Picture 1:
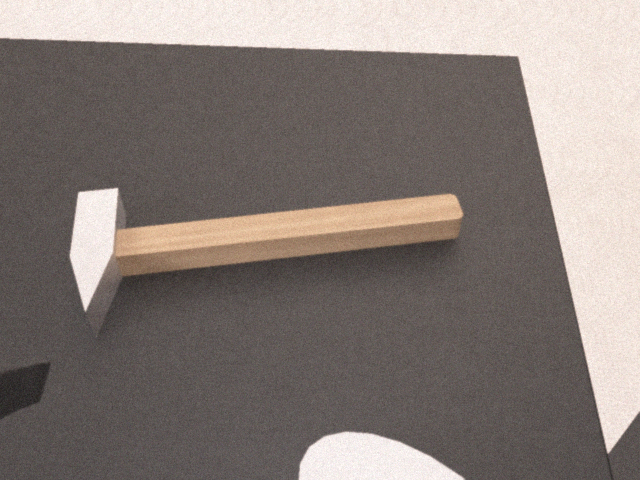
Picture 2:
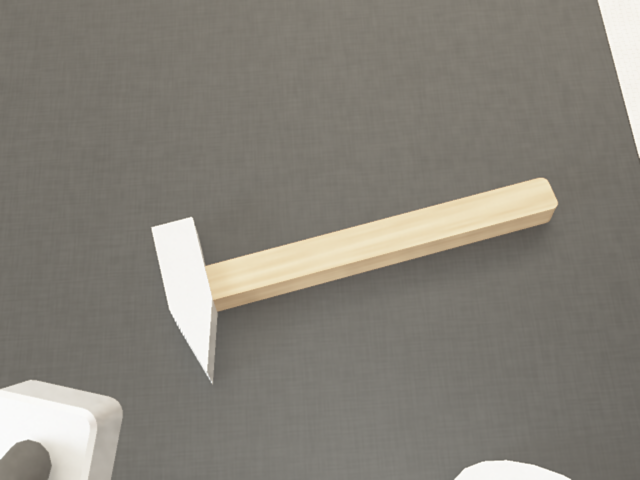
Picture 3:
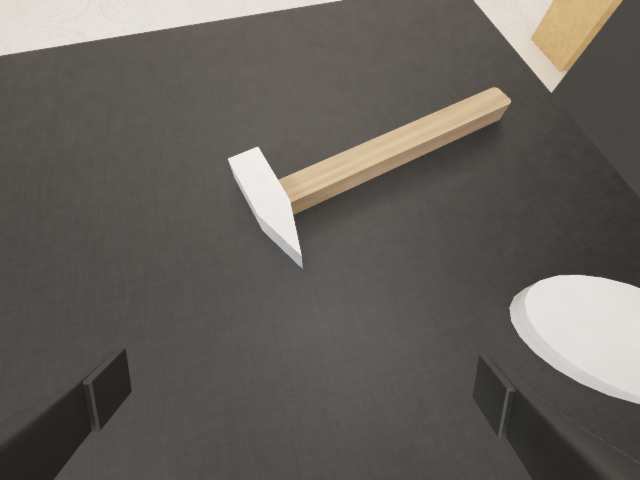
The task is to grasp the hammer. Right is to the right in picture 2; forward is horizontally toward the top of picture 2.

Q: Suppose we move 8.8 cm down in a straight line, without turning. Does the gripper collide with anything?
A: No.
